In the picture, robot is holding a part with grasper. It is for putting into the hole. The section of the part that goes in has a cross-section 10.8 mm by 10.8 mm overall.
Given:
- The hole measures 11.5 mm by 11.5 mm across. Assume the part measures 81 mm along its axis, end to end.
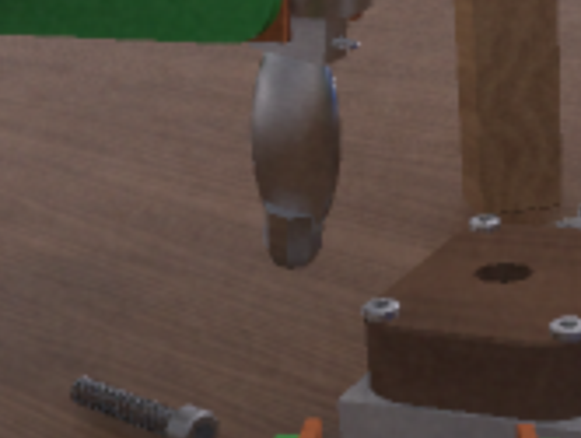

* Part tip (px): x=292, y=260
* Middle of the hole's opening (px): x=503, y=272
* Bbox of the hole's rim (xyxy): [474, 262, 533, 283]
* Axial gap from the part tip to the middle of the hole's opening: 6 mm
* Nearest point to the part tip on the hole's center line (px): x=502, y=246
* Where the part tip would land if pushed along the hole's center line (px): x=294, y=286
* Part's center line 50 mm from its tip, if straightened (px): x=267, y=3
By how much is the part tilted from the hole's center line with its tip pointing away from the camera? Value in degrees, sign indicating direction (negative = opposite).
9.0
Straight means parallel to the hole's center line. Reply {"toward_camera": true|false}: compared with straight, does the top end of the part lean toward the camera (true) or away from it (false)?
{"toward_camera": true}
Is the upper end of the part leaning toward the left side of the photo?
No
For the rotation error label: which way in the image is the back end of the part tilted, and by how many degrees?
Right, 6.8°
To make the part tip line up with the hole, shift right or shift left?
Right
